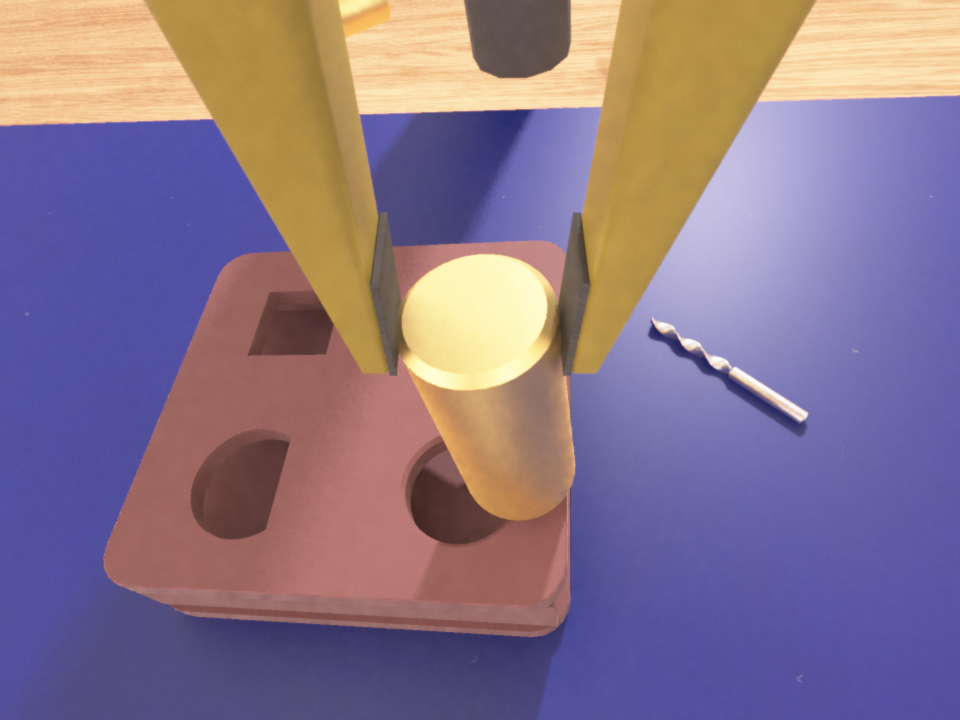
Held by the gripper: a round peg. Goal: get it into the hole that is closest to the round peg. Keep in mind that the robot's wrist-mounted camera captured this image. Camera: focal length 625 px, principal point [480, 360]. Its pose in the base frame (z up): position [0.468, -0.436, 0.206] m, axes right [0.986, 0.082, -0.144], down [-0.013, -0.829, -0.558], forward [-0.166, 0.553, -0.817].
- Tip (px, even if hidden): [520, 468]
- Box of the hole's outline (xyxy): [404, 434, 517, 542]
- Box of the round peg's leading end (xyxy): [473, 426, 568, 515]
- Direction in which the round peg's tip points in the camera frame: [0.17, 0.53, 0.83]
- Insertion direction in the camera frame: [0.14, 0.56, 0.82]
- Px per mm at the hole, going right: 3.5
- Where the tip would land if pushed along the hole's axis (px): [521, 473]
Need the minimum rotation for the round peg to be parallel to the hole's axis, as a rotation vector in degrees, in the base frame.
[-2, 1, 0]
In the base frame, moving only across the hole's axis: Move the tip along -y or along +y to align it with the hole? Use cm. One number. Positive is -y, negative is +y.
0.42
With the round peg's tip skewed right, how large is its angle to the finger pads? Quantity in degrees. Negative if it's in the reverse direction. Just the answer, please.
9.7
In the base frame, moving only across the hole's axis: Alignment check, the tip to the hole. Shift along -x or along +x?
-x
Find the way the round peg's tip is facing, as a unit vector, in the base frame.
[0.02, 0.03, -1.00]
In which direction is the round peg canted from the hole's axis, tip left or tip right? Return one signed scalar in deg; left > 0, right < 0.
-1.8
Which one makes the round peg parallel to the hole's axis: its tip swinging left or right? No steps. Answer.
Left
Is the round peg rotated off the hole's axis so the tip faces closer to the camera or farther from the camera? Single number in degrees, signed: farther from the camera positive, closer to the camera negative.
1.2
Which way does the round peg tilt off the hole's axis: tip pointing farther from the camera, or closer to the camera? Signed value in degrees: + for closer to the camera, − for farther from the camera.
-1.2
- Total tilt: 2.2°
